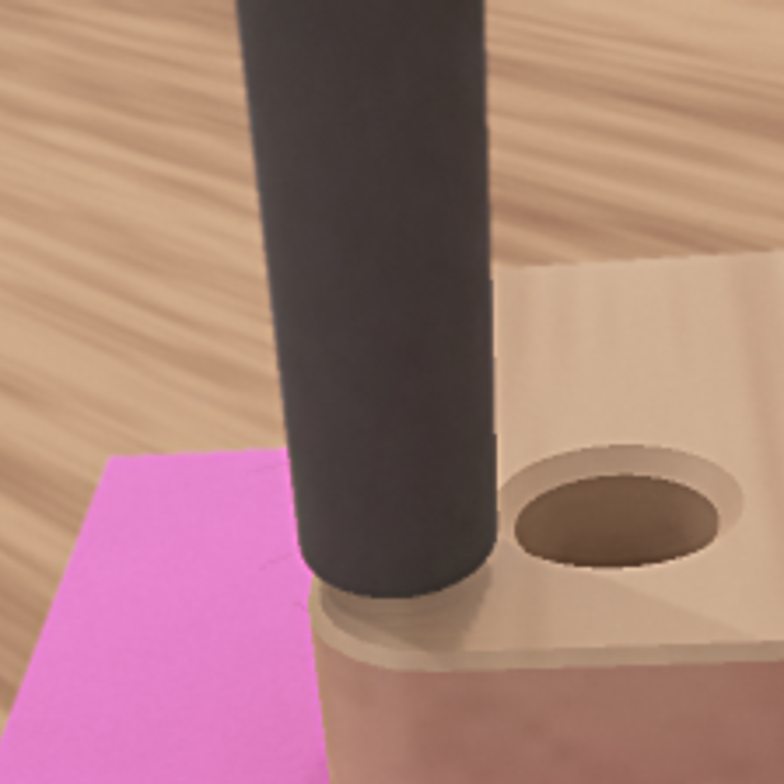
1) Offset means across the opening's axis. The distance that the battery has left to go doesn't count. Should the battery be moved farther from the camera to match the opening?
Yes
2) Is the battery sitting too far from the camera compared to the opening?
No
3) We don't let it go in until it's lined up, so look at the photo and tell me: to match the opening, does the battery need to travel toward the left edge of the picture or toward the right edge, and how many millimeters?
Toward the right edge, 11.7 mm
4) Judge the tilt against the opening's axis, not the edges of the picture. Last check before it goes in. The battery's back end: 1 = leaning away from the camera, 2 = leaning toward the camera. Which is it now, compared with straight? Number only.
2
